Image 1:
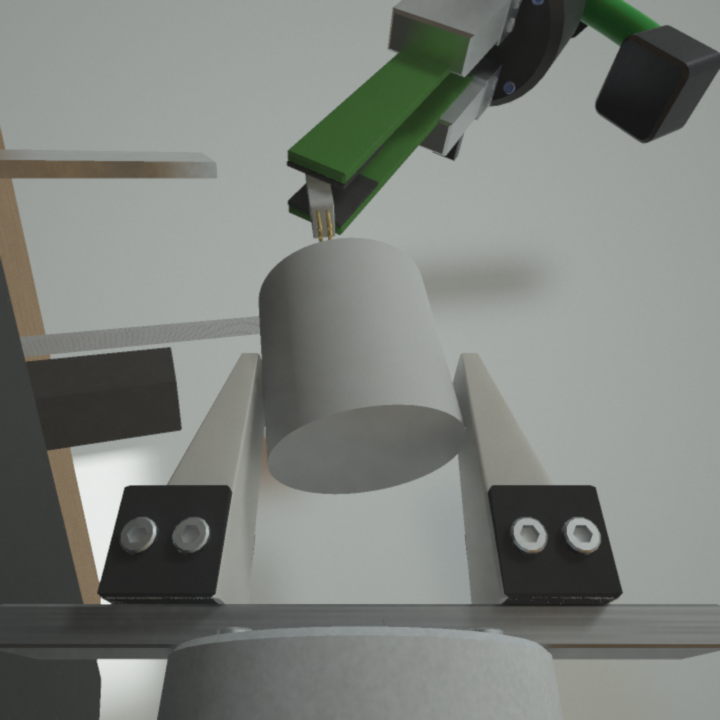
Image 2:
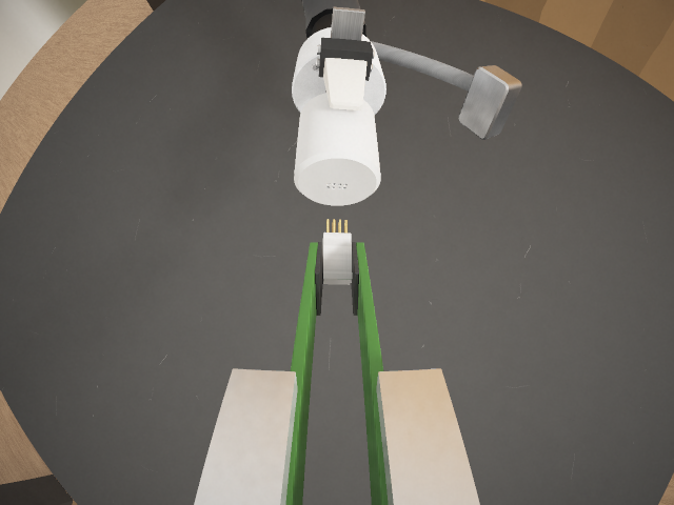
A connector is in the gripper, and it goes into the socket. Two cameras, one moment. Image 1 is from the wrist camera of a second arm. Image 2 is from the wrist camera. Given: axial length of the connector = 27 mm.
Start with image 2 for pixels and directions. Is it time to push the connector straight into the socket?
Yes. It's lined up and straight, so push it straight in.
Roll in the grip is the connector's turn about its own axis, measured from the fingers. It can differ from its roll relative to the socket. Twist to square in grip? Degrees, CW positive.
-5°
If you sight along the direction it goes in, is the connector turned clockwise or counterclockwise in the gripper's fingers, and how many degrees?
Clockwise, 5 degrees
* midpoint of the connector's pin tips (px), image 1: (326, 240)
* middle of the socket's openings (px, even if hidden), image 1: (334, 294)
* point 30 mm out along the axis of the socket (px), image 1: (321, 212)
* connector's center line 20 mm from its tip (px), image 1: (318, 191)
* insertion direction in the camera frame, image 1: [0.15, 0.82, -0.56]
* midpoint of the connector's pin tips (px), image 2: (336, 221)
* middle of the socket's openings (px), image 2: (336, 186)
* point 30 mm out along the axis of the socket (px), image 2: (336, 245)
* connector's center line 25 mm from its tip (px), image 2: (337, 276)
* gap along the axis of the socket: 19 mm
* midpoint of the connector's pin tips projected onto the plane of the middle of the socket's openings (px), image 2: (336, 186)
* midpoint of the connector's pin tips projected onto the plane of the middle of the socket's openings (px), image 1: (335, 294)
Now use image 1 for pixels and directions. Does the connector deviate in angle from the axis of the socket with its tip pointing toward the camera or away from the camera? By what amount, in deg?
0 degrees
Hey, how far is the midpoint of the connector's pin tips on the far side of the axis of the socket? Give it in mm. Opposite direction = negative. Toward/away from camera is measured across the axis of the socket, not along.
0
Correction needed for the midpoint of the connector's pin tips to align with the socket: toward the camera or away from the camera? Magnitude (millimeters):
0 mm
